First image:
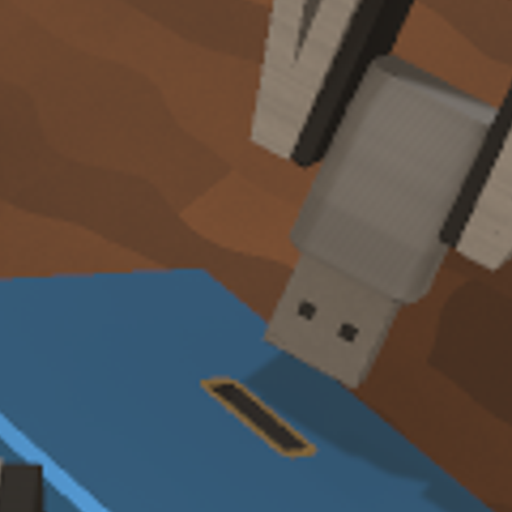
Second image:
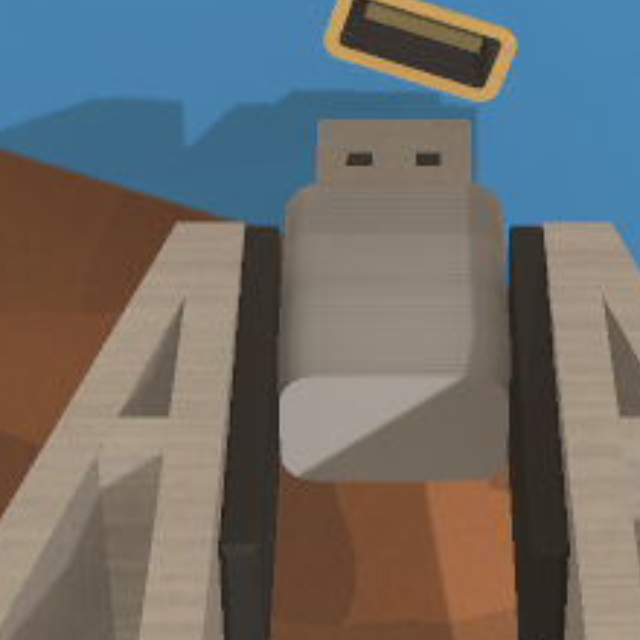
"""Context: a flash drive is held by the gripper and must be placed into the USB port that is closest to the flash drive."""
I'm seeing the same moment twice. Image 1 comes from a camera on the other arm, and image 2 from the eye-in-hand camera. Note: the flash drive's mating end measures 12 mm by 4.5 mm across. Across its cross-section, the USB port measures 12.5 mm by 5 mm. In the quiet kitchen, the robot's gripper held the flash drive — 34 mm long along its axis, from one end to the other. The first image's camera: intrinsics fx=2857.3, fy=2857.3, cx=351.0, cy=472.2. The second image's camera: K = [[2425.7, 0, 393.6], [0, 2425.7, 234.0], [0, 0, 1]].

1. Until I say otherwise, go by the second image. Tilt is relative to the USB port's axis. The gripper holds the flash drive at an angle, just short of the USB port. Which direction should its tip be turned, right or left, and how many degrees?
Right, 4 degrees

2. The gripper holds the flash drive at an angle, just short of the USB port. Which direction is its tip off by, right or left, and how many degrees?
Left, 4 degrees

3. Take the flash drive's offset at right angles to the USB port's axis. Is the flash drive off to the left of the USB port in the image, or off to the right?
It's off to the left.

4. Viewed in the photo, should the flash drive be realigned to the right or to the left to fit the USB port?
Right

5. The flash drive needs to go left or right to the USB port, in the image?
Right

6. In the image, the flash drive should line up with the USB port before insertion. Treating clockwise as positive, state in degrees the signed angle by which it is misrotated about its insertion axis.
-18°

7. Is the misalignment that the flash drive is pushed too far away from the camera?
Yes
